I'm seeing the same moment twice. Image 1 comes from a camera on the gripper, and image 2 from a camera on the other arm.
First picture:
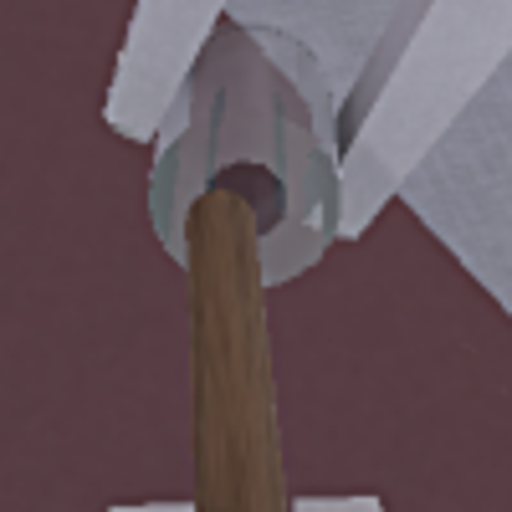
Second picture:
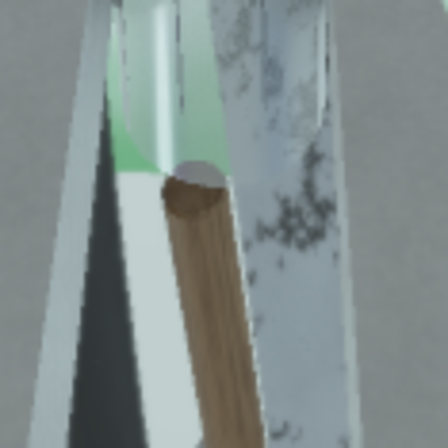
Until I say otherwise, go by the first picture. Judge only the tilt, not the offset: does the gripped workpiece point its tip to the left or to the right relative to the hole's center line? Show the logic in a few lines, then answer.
Tip at (219, 220)
30 mm back along its center line: (234, 425)
If it were straight, that would be at (210, 399)
The difference has a component of 25.5 px to the right
At about 14.91 px/mm, that's 25.5 / 14.91 = 1.7 mm
Its back end leans asin(1.7 / 30) = 3° that way, so its tip points to the left
So: Left

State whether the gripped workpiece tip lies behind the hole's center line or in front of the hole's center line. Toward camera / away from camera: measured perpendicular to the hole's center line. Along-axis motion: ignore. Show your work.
The first picture: tip at (219, 220), hole at (245, 200)
The second picture: tip at (194, 186), hole at (223, 99)
Let g be the gap along the axis, d the offset away from the first picture's camera, and s the offset to the right in the first picture
s ≈ -2.1 mm
In the first picture it looks 1.7 mm out along the axis: 0.39 g + 0.92 d + 0.01 s = 1.7
In the second picture it looks 6.6 mm out along the axis: 0.68 g - 0.65 d + 0.34 s = 6.6
Solving: g = 8.9 mm, d = -1.9 mm
So: In front

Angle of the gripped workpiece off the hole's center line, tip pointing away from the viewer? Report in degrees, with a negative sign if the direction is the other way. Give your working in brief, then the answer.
Tip at (219, 220)
30 mm back along its center line: (234, 425)
If it were straight, that would be at (210, 399)
The difference has a component of 25.7 px away from the viewer
At about 13.52 px/mm, that's 25.7 / 13.52 = 1.9 mm
Its back end leans asin(1.9 / 30) = 4° that way, so its tip points toward the viewer
So: -4
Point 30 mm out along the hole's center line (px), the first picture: (241, 364)
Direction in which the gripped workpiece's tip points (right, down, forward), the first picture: [-0.03, -0.30, 0.95]
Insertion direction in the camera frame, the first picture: [0.03, -0.24, 0.97]
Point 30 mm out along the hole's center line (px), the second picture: (231, 349)
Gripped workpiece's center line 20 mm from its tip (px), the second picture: (219, 342)
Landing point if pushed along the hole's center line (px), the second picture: (190, 107)
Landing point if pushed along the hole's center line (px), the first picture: (222, 178)

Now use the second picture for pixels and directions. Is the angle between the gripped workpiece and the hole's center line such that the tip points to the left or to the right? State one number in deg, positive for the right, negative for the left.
-5

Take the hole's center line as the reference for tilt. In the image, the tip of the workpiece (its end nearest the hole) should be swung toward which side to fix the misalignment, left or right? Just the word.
right
